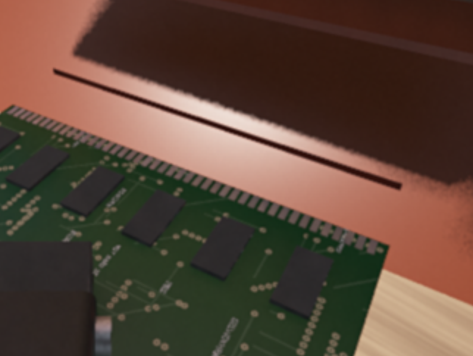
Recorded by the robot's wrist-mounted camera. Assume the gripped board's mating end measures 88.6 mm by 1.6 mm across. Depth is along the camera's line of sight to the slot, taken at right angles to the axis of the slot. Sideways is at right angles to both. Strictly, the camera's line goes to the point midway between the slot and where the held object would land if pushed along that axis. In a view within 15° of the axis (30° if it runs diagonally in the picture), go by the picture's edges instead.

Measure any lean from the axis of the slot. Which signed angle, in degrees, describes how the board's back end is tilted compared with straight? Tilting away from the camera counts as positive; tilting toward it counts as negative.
-2°
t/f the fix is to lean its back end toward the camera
false
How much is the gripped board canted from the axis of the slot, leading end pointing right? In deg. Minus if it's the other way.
-1
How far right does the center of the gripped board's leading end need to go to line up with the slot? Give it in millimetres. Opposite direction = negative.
-3
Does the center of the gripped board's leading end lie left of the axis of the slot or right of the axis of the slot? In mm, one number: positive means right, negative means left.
3
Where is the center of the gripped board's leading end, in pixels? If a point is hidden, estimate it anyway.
[169, 165]
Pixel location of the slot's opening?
[198, 119]
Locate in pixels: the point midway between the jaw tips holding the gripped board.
[44, 280]
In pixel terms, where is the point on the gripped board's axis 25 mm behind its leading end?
[104, 237]
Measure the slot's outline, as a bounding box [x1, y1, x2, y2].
[58, 69, 392, 187]
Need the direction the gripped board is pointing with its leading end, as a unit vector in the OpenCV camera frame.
[0.54, -0.50, 0.67]
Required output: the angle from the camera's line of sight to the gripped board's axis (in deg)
45°
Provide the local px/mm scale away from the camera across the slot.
3.2
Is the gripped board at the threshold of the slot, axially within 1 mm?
No
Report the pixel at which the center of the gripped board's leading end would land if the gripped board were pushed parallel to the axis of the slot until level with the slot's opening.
[205, 128]
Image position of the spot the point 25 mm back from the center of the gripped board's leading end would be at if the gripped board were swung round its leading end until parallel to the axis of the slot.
[100, 236]
